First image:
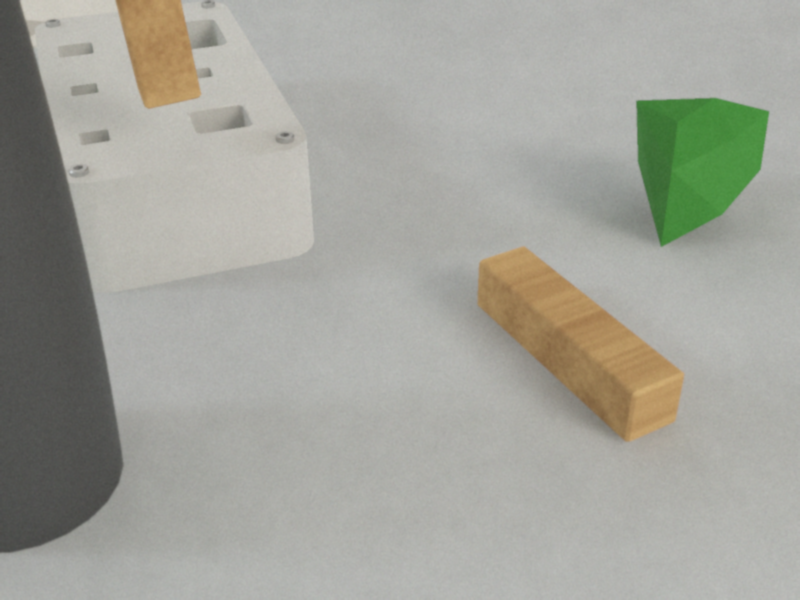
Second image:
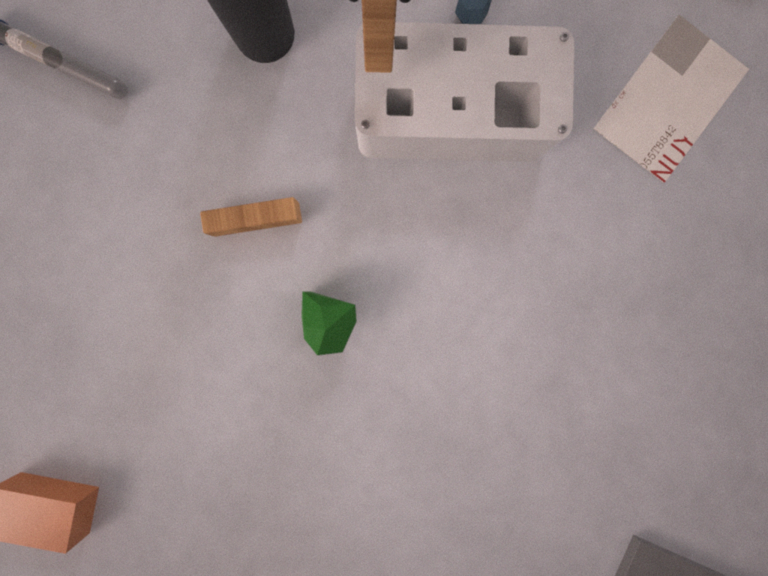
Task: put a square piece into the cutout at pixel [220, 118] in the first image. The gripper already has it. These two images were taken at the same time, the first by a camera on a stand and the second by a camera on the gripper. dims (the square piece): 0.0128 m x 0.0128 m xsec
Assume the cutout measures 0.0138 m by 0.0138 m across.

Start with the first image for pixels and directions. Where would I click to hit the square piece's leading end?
(169, 93)
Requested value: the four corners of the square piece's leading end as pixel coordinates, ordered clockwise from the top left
(140, 90), (190, 79), (199, 97), (148, 109)
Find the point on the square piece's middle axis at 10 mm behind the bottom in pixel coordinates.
(159, 51)
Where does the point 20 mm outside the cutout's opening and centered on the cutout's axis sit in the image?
(210, 38)
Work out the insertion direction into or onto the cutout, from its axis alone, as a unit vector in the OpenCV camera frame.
[0.01, 0.82, 0.58]
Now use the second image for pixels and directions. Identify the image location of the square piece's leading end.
(378, 60)
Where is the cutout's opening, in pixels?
(400, 101)
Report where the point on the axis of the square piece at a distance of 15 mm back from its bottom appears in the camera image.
(378, 33)
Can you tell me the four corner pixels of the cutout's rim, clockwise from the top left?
(386, 88), (413, 88), (413, 115), (386, 115)
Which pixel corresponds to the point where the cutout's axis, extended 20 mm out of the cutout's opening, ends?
(403, 77)
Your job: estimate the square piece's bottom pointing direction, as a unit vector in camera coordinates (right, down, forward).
[-0.02, 0.07, 1.00]
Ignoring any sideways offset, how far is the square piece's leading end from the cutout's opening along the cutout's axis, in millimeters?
12.7 mm
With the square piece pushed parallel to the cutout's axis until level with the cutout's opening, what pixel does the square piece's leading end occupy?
(378, 77)
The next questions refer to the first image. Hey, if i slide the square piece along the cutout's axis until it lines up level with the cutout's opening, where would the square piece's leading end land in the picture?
(177, 145)
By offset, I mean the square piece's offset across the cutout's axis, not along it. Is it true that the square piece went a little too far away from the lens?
No
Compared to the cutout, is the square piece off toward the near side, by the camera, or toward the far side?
Toward the near side, 12.5 mm.
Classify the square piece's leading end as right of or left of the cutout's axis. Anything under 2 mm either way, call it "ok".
left
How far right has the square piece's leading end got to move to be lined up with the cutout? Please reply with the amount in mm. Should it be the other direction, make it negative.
10.8
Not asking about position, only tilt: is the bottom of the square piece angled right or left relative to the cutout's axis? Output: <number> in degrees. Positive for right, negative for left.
4
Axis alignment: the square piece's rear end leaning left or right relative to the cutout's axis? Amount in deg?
4 degrees left
